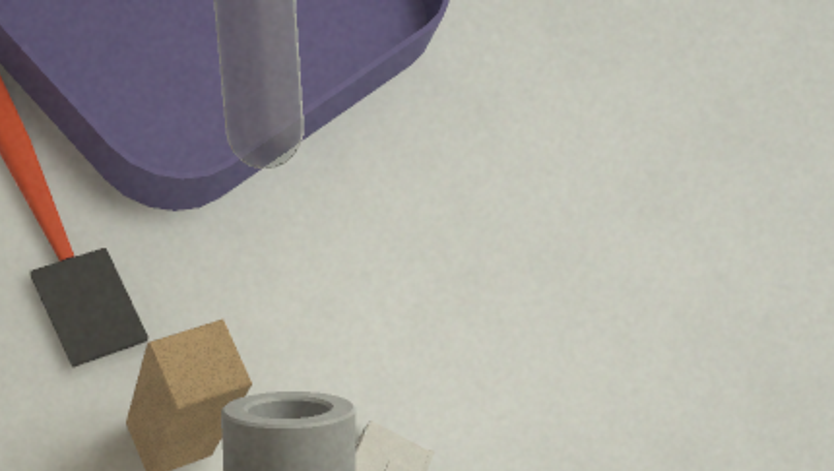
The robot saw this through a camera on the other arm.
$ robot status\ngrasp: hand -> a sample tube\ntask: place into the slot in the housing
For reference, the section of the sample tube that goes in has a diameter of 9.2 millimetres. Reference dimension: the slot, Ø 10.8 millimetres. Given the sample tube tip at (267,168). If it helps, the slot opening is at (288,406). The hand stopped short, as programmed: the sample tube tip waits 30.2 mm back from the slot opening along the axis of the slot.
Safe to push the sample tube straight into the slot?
Not yet. Swing the sample tube's tail end 3 degrees right, pivoting on its leading end. Shift the sample tube 1.8 mm right and 2.4 mm to the far side. Then slide it straight in.
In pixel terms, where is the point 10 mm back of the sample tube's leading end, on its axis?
(260,78)
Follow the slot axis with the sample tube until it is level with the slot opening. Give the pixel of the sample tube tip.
(274,411)
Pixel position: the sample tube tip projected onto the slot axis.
(283,167)
